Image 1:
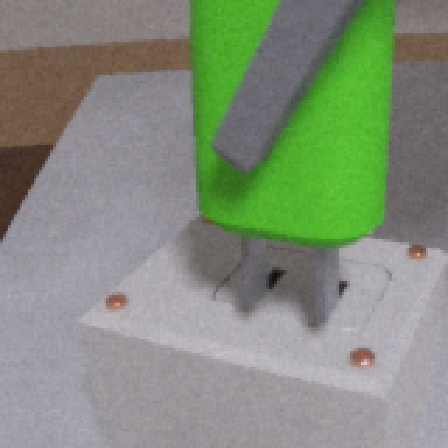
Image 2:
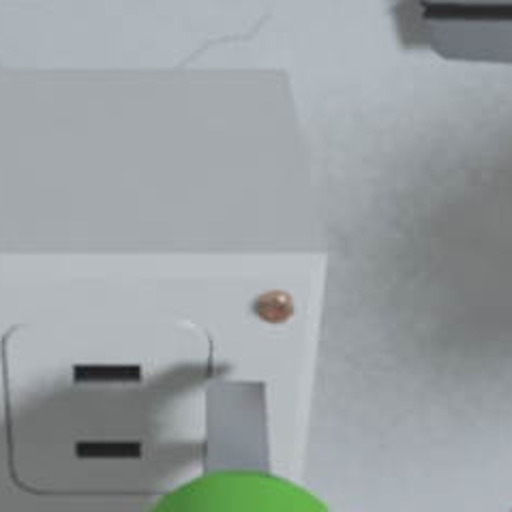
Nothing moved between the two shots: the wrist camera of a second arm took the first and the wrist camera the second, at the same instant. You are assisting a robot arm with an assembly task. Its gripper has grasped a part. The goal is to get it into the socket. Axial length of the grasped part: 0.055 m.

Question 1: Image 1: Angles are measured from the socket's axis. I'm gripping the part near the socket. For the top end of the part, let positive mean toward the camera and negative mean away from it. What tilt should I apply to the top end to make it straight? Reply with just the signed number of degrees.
3
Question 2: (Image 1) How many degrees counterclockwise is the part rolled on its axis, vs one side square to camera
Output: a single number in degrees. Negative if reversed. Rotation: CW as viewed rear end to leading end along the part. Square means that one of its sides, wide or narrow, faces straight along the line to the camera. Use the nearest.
-23
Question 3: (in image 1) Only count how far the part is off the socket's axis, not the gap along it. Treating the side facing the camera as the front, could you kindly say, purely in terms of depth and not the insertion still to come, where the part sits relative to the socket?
In front of it
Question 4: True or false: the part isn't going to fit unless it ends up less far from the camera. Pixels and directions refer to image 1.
False
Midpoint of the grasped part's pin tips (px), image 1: (290, 308)
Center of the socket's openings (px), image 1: (303, 284)
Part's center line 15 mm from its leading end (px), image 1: (289, 225)
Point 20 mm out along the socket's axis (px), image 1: (301, 186)
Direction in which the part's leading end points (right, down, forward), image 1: [-0.03, 0.91, 0.41]
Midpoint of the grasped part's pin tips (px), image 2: (232, 422)
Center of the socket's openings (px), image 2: (107, 412)
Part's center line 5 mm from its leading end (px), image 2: (233, 461)
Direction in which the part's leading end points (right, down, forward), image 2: [0.05, -0.50, 0.86]
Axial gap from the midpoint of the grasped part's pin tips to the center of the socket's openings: 4 mm
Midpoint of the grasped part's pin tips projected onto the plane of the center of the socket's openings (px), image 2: (229, 392)
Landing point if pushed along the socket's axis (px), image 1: (291, 329)
